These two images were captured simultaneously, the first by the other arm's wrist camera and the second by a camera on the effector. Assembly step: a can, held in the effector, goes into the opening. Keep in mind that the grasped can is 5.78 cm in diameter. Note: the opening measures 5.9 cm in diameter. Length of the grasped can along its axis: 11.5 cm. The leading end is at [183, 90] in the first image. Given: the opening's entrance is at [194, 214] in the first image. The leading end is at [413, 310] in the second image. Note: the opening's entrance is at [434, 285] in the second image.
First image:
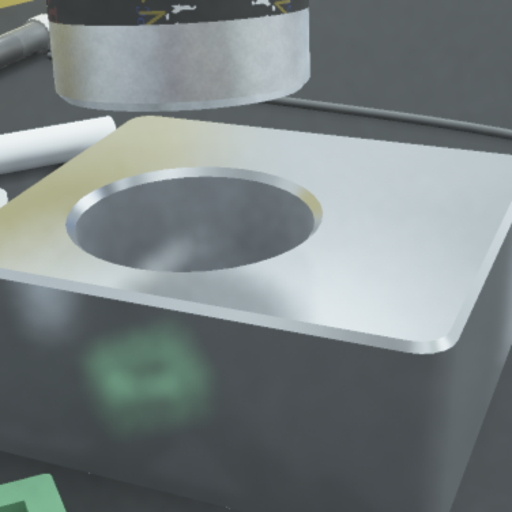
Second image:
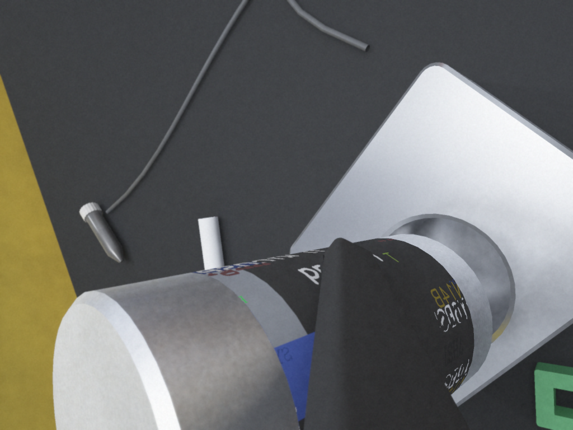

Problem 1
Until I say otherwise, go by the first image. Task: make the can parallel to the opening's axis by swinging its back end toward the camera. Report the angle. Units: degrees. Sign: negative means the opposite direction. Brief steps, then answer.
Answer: If it were straight, the can would be seen about 73° from end-on
It's seen about 82° from end-on
Its back end leans 82 - 73 = 9° away from the camera, so its leading end points toward the camera
Answer: 9

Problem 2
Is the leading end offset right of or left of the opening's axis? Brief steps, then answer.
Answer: Leading end at [183, 90], opening at [194, 214]
Gap along the axis ≈ 31.8 mm
Pushed straight in, it lands at [190, 218]
Its miss has a component of 4.2 px left
Scale that way ≈ 4.09 px/mm
Offset = 4.2 / 4.09 = 1.0 mm
Answer: Left

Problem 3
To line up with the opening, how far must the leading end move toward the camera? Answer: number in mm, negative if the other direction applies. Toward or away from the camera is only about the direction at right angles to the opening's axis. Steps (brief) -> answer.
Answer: The first image: leading end at [183, 90], opening at [194, 214]
The second image: leading end at [413, 310], opening at [434, 285]
Let g be the gap along the axis, d the offset away from the first image's camera, and s the offset to the right in the first image
s ≈ -1.0 mm
In the first image it looks 28.1 mm out along the axis: 0.92 g + 0.4 d = 28.1
In the second image it looks 2.5 mm across the axis (down is positive): -0.85 d - 0.53 s = 2.5
Solving: g = 31.6 mm, d = -2.3 mm
Answer: -2.3
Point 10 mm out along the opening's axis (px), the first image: [192, 175]
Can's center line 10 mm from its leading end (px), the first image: [180, 45]
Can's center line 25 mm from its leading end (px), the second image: [376, 326]
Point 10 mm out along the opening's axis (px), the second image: [426, 290]
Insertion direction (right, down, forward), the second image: [0.60, -0.11, 0.79]
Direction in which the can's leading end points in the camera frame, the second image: [0.71, -0.07, 0.70]
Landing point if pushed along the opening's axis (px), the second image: [438, 289]

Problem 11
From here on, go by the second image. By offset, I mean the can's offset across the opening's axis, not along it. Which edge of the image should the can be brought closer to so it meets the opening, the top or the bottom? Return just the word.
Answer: top

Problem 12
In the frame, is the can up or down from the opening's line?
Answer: It's down from the line in the frame.

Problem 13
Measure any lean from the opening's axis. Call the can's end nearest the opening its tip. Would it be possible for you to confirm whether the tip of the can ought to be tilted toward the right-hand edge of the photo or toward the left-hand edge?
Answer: It ought to be tilted toward the left-hand edge.

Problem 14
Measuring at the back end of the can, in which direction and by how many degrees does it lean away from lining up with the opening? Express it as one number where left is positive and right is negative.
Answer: +9°
